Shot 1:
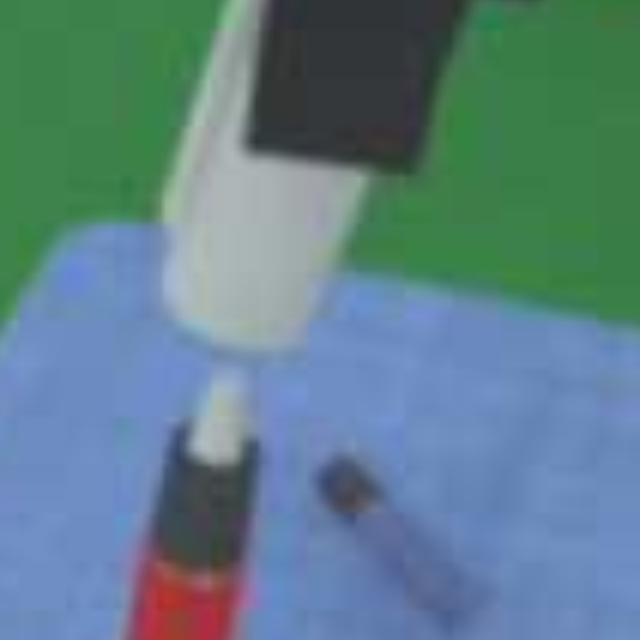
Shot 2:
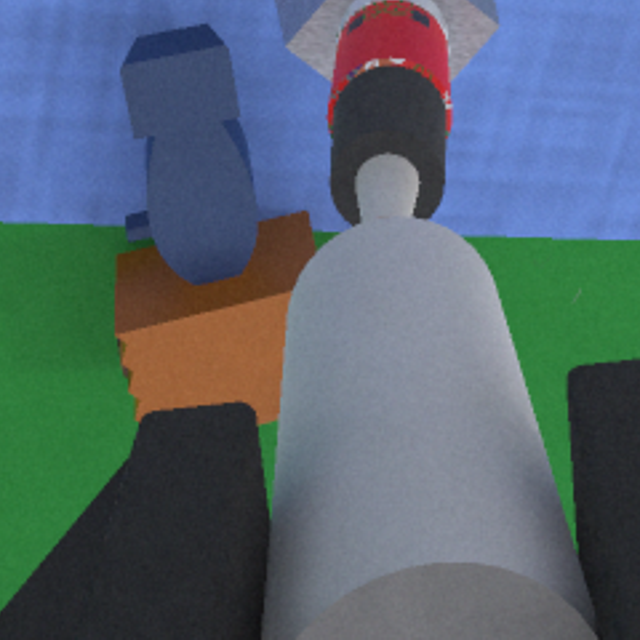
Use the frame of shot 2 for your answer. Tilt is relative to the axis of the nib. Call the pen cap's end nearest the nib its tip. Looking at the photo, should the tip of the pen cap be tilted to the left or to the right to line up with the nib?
To the right.
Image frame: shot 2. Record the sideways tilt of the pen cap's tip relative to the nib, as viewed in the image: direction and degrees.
Left, 3°
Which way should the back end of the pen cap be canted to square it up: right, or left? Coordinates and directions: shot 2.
It should be canted left.
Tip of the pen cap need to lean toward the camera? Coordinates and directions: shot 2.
Yes
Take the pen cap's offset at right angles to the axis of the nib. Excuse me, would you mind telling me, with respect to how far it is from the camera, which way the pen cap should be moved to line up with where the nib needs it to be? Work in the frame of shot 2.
Nearer the camera
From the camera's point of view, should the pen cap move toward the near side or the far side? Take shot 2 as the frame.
Toward the near side.
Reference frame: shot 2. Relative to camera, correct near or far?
Near
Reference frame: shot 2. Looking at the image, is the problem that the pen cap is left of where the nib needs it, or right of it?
It's right of it.
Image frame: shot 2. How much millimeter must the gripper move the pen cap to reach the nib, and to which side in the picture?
1 mm to the left
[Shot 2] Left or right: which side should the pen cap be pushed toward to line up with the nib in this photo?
left
